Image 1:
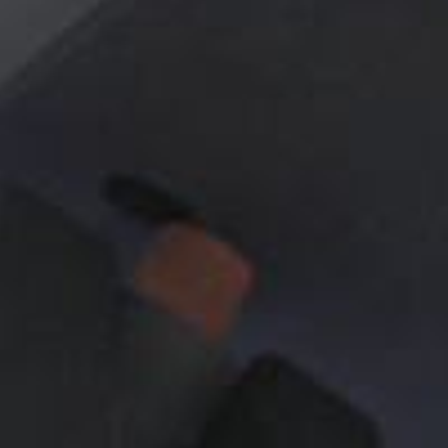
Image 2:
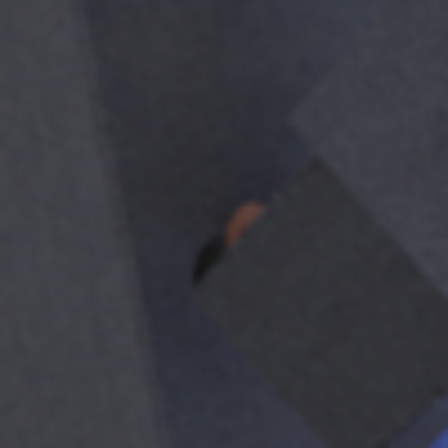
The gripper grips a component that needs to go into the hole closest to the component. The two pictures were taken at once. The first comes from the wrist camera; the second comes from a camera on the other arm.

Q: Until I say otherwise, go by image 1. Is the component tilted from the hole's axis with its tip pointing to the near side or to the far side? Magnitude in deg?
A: 2° to the near side
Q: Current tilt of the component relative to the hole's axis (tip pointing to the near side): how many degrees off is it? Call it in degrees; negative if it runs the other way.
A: +2
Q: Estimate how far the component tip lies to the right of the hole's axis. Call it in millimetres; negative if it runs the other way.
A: +3.9
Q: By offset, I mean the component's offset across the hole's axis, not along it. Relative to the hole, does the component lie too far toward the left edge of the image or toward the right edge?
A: It lies too far toward the right edge.
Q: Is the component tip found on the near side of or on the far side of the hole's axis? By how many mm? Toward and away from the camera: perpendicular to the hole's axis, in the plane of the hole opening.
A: 1.4 mm to the near side
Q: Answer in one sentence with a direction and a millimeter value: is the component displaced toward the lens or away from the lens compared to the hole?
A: It is displaced 1.4 mm toward the lens.
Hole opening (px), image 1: [150, 207]
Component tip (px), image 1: [206, 251]
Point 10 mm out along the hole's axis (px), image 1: [72, 366]
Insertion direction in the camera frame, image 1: [0.42, -0.78, 0.45]
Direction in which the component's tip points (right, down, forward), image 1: [0.48, -0.77, 0.41]
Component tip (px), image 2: [243, 233]
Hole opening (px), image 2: [213, 271]
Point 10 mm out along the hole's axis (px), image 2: [305, 301]
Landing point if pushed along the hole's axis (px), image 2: [230, 229]
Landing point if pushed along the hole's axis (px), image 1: [217, 229]
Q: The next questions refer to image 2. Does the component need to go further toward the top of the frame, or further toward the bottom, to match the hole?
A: Further toward the bottom
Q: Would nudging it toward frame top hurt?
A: Yes
